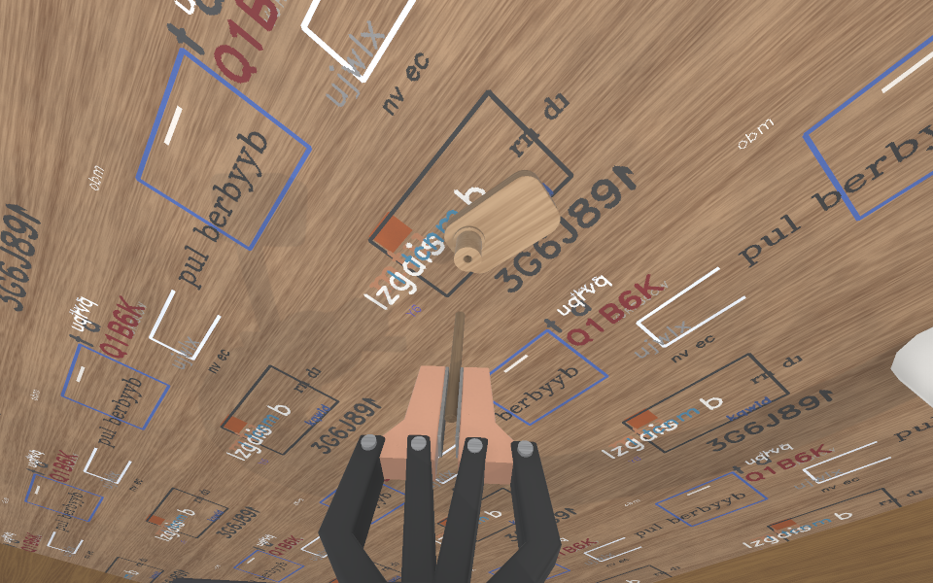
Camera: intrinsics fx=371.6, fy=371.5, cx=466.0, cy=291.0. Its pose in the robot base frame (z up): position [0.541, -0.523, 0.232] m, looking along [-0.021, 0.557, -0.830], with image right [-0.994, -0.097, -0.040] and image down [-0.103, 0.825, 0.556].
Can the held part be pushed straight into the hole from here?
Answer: No. Move the held part 1.5 mm right and 1.7 mm toward the camera. Then slide it straight in.

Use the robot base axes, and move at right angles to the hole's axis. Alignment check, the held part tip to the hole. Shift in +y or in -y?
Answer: -y

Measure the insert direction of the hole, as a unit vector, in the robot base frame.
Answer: [0.00, 0.00, -1.00]

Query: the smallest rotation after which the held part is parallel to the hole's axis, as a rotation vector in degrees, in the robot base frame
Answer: [0, 0, 0]

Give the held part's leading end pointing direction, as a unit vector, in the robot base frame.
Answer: [0.00, 0.00, -1.00]

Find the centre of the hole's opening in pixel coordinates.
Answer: (467, 259)

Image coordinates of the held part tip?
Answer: (460, 315)

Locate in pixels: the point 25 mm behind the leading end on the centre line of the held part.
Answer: (456, 351)

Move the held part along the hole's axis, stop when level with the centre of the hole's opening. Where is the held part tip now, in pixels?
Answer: (464, 261)

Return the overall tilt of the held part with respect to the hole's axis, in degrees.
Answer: 0.0
